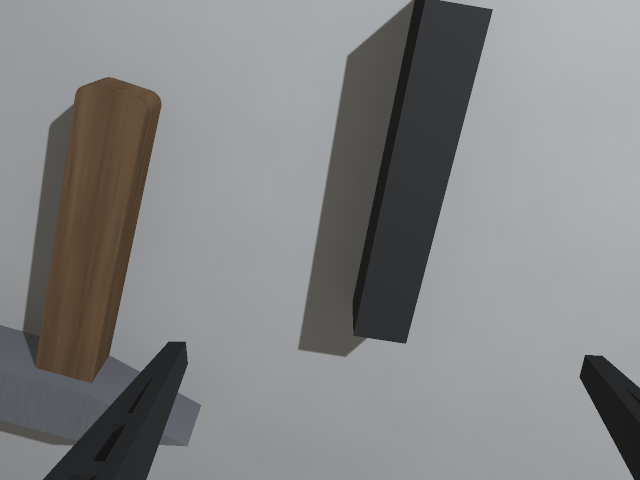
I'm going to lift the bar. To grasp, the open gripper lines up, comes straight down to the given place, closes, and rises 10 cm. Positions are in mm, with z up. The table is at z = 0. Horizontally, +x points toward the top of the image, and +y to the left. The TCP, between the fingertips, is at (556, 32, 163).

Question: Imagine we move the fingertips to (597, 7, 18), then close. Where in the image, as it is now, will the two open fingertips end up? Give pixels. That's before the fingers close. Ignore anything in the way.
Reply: (331, 54) and (521, 58)

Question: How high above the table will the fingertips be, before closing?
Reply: 18 mm

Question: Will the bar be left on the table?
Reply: No
